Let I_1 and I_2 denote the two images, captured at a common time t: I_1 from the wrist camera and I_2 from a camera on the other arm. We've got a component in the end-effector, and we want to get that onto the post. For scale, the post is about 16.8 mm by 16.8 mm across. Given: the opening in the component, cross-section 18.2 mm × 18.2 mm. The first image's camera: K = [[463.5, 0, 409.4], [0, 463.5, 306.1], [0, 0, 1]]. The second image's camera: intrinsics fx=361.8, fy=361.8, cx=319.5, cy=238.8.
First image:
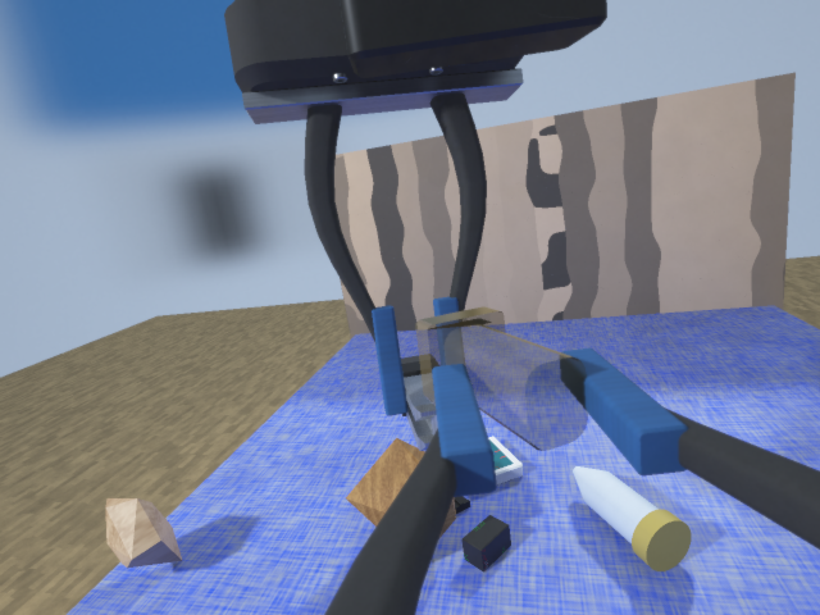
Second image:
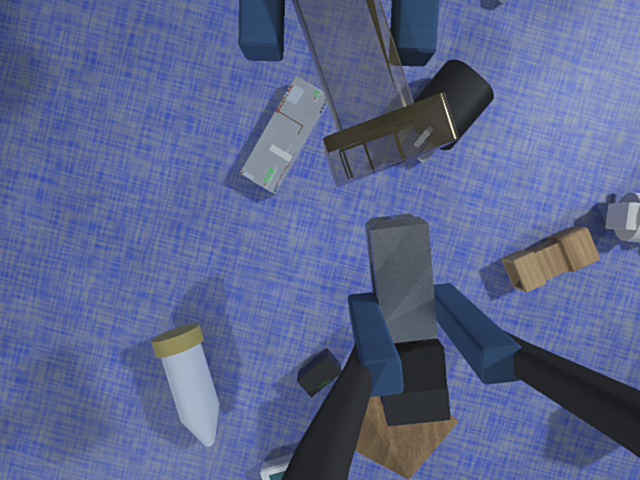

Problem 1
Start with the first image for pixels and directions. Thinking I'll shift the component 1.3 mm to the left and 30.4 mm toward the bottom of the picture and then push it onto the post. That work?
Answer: Not yet. Swing the component's back end 13.0 degrees to the left, pivoting on its leading end. Then make that move, and guide it straight on.
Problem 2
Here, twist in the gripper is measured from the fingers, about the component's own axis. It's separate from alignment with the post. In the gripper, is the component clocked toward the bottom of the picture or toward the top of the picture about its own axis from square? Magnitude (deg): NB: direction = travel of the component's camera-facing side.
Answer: Up, 1.1 degrees
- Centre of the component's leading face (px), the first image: (456, 351)
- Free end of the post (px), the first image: (440, 427)
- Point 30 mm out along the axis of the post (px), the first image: (462, 467)
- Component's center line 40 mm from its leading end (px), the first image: (534, 392)
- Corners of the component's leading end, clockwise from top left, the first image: (414, 320), (487, 305), (493, 380), (423, 399)
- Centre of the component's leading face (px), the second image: (389, 166)
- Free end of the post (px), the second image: (393, 217)
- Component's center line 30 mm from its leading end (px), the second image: (344, 36)
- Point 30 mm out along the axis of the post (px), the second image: (384, 118)
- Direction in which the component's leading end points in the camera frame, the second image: [0.34, 0.94, 0.09]
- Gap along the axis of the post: 15.0 mm
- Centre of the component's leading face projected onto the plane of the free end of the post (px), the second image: (395, 232)
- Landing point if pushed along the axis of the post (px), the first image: (445, 341)
